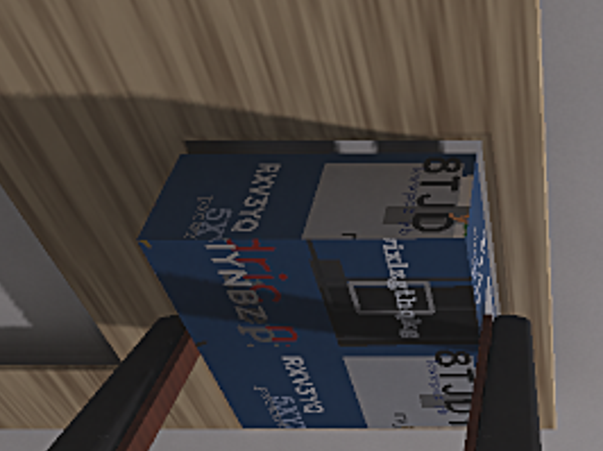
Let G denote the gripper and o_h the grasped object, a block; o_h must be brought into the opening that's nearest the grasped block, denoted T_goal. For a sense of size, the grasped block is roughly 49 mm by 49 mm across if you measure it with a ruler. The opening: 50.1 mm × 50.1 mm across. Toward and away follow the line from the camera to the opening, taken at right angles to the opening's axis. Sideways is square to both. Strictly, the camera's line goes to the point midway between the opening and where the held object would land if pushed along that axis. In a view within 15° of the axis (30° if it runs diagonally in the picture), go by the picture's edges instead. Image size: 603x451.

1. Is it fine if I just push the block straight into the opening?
Yes. It's lined up and straight, so push it straight in.
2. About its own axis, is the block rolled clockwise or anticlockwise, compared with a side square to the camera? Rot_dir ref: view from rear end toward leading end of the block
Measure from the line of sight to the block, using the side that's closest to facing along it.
Anticlockwise
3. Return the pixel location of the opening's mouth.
(361, 254)
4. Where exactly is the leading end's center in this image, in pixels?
(359, 261)
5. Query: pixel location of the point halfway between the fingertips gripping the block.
(346, 323)
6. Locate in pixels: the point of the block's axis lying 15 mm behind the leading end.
(345, 320)
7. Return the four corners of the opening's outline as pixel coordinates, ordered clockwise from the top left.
(179, 142), (480, 142), (502, 340), (269, 340)
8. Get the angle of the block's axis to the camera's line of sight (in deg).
45°
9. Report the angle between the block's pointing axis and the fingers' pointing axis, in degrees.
9°
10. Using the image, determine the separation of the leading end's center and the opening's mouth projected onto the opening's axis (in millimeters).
2.0 mm
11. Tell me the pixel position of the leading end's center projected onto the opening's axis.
(359, 261)
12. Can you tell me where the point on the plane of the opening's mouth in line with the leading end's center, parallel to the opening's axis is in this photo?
(361, 254)
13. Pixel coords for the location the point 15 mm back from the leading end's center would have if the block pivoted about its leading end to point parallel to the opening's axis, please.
(344, 320)
